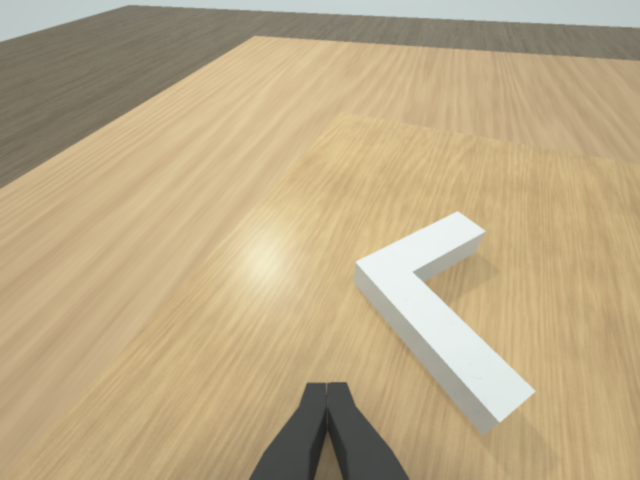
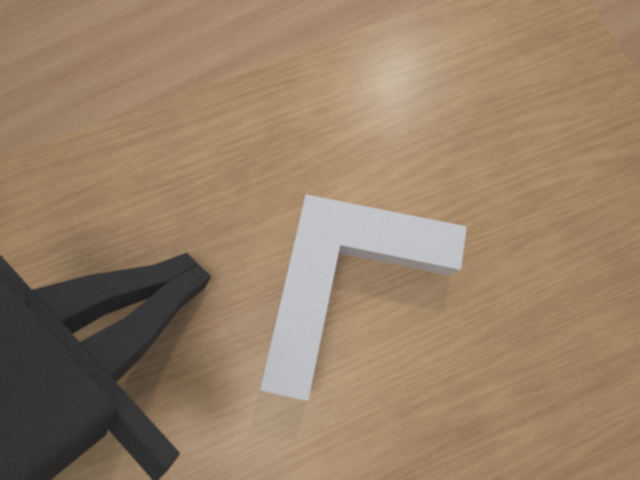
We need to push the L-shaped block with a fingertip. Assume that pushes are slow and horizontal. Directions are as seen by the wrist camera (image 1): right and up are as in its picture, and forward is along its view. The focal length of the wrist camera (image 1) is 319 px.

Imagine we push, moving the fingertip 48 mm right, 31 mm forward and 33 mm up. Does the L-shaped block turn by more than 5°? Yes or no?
No

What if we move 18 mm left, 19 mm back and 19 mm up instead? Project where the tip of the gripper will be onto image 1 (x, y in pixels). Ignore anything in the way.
(277, 368)

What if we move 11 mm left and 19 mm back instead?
(298, 419)

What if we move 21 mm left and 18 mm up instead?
(277, 350)
